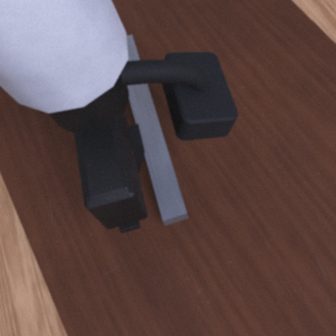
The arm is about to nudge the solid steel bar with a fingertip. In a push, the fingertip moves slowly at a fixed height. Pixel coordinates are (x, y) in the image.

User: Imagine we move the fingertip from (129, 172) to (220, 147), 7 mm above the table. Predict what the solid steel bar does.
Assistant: It slides, and turns counterclockwise by about 35° (seen from above).
